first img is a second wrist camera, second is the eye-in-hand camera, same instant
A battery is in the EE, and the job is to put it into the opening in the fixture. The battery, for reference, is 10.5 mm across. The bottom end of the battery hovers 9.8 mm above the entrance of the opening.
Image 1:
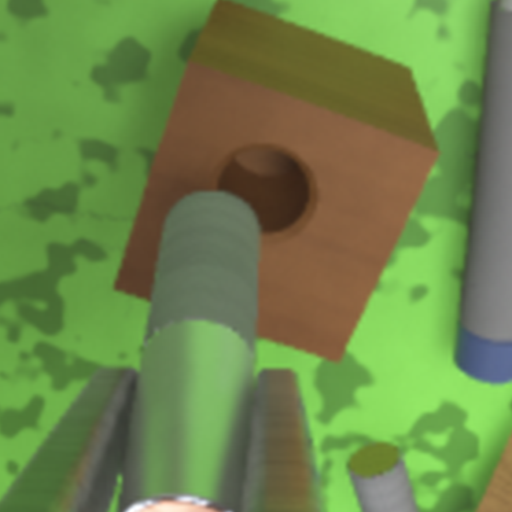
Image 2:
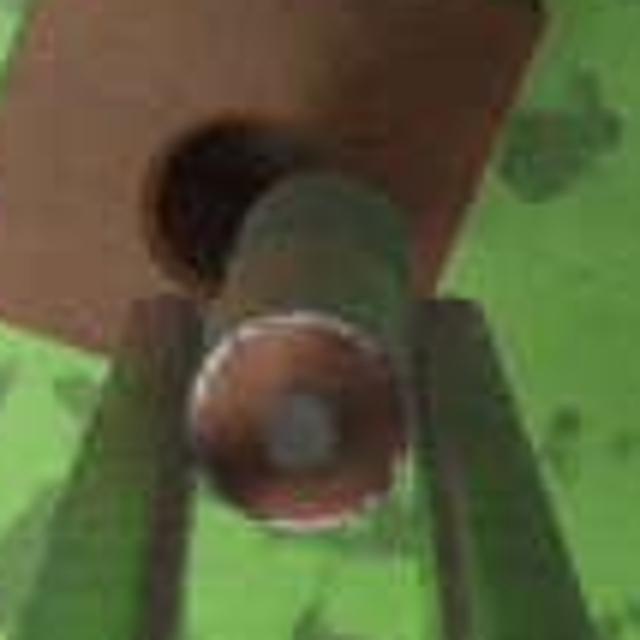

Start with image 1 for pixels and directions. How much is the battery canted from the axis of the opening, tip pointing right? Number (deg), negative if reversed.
-3
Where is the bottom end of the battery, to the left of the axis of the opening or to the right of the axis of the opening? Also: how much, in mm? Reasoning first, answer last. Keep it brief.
Tip at (211, 230), opening at (262, 195)
Gap along the axis ≈ 9.8 mm
Pushed straight in, it lands at (219, 195)
Its miss has a component of 42.6 px left
Scale that way ≈ 8.45 px/mm
Offset = 42.6 / 8.45 = 5.0 mm
=> 5.0 mm left
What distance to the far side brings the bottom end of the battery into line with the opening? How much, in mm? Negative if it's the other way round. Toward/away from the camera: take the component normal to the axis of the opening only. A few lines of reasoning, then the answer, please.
Image 1: tip at (211, 230), opening at (262, 195)
Image 2: tip at (323, 254), opening at (242, 209)
Let g be the gap along the axis, d the offset away from image 1's camera, and s the offset to the right in image 1
s ≈ -5.0 mm
In image 1 it looks 4.4 mm out along the axis: 0.39 g + 0.92 d + 0.05 s = 4.4
In image 2 it looks 2.3 mm out along the axis: 0.29 g - 0.95 d - 0.09 s = 2.3
Solving: g = 9.6 mm, d = 1.0 mm
=> -1.0
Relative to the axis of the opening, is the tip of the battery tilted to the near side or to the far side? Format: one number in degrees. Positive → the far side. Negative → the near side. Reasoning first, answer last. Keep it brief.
If it were straight, the battery would be seen about 25° from end-on
It's seen about 32° from end-on
Its rear end leans 32 - 25 = 7° to the far side, so its tip points to the near side
=> -7
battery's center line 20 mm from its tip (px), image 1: (199, 344)
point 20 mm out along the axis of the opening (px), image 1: (253, 272)
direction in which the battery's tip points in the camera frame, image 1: [-0.02, -0.67, 0.75]
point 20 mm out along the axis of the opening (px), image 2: (233, 309)
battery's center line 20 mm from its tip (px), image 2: (314, 320)
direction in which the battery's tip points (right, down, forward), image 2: [-0.03, -0.16, 0.99]
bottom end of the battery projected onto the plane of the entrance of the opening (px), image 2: (323, 208)
